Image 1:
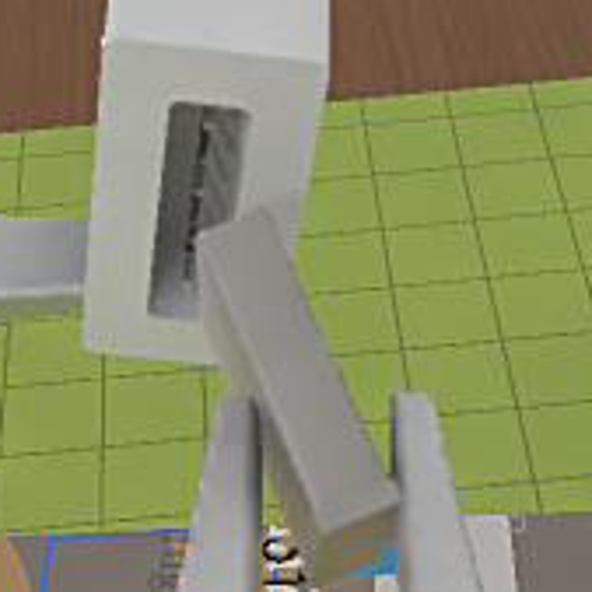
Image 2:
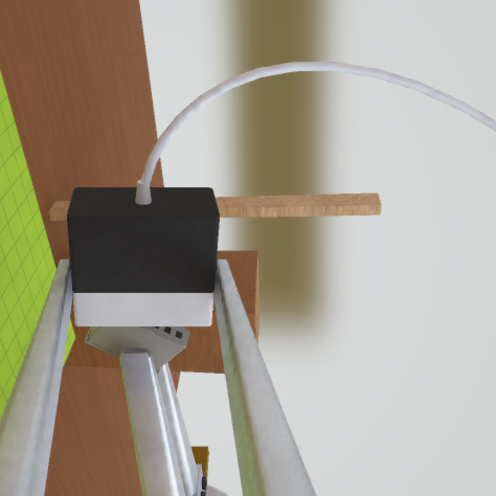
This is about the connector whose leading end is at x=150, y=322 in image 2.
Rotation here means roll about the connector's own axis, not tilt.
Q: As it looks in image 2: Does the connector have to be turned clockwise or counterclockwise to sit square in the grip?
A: Clockwise
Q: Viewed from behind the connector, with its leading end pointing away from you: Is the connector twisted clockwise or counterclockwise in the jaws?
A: Clockwise
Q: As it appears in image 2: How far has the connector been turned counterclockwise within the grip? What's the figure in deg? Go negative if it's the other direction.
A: 3
